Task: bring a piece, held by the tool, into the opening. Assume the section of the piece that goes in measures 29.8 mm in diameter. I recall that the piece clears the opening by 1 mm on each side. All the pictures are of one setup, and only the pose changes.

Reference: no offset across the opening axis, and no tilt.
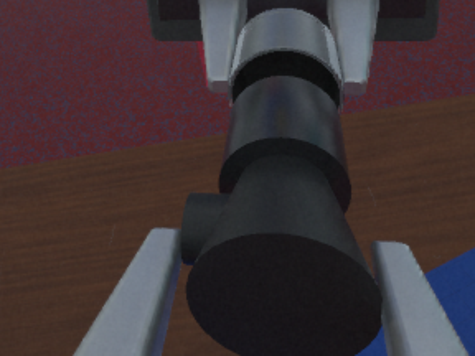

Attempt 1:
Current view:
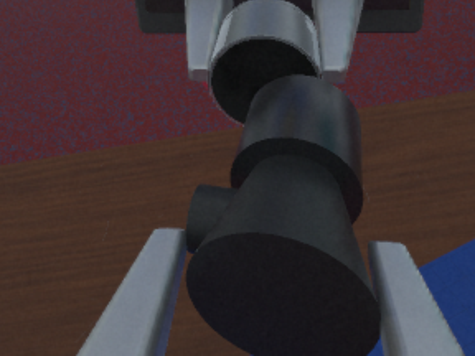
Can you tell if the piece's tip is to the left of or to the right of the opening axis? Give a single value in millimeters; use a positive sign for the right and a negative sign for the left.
+11

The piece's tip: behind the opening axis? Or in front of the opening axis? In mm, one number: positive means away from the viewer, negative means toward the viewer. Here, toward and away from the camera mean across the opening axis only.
+2

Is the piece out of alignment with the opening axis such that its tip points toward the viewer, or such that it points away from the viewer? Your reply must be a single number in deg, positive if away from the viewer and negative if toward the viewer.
-1
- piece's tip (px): (303, 118)

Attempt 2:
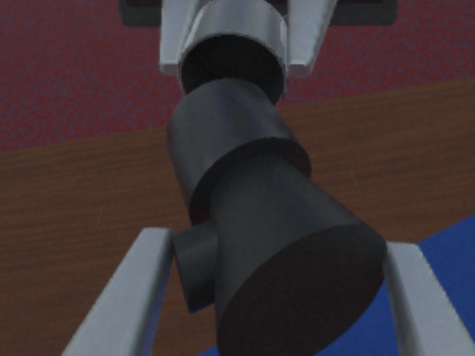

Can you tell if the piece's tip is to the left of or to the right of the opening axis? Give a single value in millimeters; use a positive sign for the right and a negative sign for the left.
-1

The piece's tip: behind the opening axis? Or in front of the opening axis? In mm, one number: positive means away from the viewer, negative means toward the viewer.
+2

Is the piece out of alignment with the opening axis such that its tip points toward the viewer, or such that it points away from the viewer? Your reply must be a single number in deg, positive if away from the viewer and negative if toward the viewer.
+6
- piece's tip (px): (218, 123)

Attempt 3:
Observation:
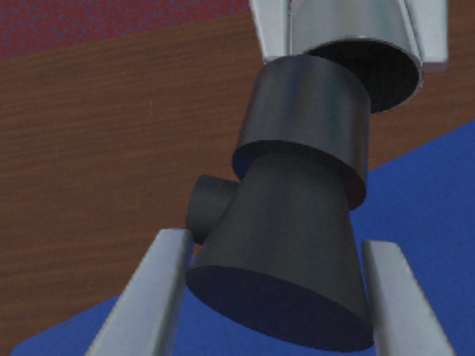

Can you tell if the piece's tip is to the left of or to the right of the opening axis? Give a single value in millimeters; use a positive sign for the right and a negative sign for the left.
-11

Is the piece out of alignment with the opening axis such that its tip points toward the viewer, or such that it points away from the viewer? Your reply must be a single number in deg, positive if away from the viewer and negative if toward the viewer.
+2
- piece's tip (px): (310, 91)

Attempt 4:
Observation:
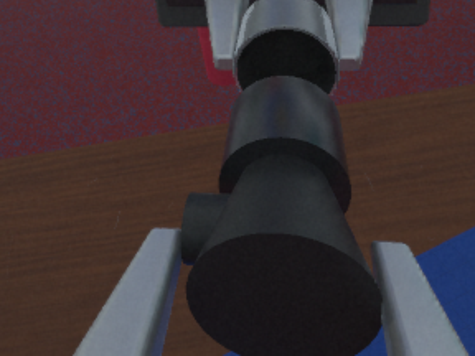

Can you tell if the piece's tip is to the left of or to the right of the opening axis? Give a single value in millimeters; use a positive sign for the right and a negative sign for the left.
0

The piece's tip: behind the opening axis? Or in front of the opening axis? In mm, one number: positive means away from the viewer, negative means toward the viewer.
0

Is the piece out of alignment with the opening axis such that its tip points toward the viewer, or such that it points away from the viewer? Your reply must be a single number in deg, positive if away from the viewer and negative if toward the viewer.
0
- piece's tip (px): (284, 119)

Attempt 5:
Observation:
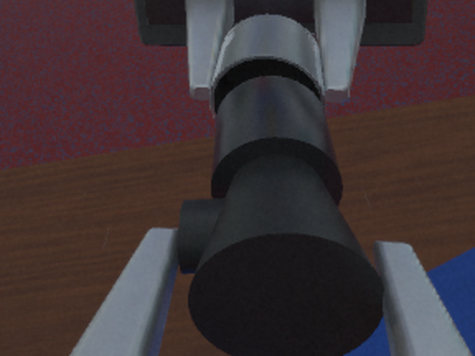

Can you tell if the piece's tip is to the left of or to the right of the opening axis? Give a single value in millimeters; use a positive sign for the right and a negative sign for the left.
+1

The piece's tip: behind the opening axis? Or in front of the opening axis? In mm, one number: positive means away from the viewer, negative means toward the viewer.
-2

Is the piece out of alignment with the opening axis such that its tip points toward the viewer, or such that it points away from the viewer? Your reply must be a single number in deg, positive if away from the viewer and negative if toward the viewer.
0
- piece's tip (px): (270, 119)

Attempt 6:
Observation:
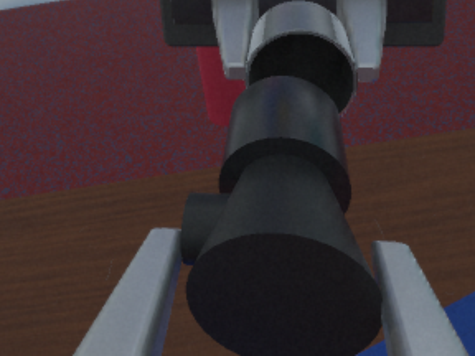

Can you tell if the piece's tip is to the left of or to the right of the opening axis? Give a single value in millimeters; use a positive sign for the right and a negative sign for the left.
-5

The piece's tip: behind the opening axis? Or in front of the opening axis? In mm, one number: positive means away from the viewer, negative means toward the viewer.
+3

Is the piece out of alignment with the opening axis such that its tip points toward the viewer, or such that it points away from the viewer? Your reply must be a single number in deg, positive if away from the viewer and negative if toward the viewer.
-5
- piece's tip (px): (284, 119)

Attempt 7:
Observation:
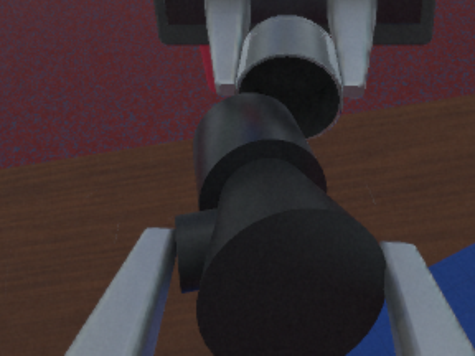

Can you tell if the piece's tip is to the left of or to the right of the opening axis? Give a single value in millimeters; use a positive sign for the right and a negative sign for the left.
-12

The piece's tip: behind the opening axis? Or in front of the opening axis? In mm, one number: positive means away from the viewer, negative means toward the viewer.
0

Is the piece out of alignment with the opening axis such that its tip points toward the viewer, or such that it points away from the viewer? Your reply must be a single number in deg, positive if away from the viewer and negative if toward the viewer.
+11
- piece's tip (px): (245, 140)
